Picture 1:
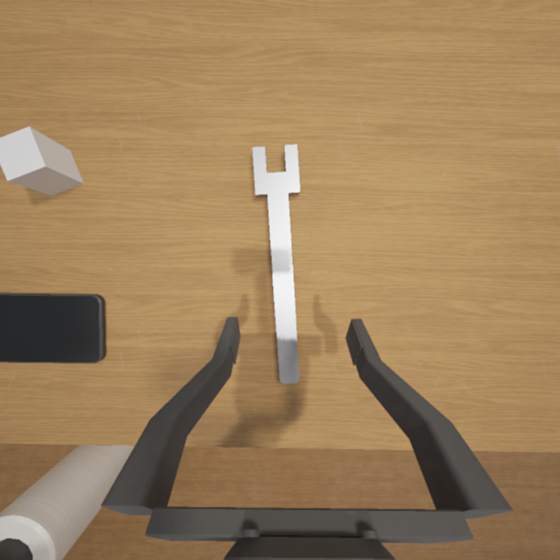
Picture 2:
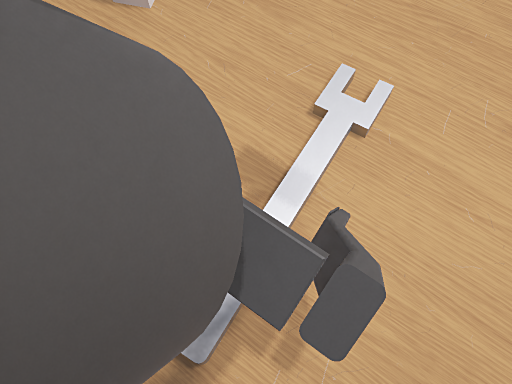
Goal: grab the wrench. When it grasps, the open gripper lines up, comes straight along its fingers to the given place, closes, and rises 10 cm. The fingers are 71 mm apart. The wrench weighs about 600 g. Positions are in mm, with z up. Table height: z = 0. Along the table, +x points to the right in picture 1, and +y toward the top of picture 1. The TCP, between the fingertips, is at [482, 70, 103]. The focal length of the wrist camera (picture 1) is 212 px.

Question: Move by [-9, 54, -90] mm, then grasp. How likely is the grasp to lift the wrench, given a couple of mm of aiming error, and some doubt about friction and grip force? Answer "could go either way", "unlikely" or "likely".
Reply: likely

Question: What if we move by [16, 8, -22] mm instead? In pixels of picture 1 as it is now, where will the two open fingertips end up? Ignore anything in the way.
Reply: [265, 308] and [359, 310]

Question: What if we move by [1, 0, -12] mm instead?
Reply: [244, 323] and [344, 324]

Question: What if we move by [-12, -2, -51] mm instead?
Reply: [237, 314] and [316, 315]

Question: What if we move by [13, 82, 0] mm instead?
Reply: [259, 199] and [369, 201]

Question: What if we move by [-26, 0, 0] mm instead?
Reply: [200, 327] and [308, 328]

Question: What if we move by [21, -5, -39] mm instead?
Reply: [273, 321] and [358, 322]

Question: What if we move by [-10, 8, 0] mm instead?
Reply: [223, 314] and [332, 316]

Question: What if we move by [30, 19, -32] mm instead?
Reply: [283, 292] and [372, 293]
